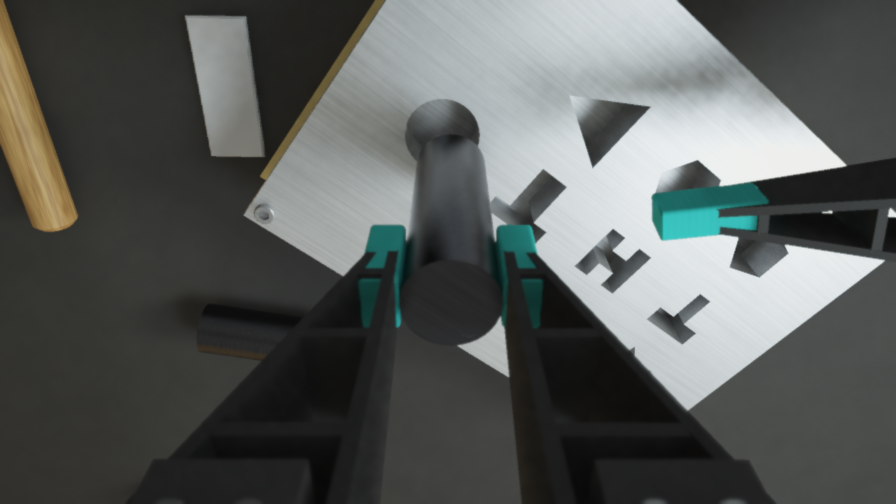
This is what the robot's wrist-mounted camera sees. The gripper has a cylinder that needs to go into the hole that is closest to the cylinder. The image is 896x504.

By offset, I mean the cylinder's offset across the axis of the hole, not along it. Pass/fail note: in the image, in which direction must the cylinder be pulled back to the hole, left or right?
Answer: Left
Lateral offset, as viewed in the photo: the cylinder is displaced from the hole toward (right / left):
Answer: Right
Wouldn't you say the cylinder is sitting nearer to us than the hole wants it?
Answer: No
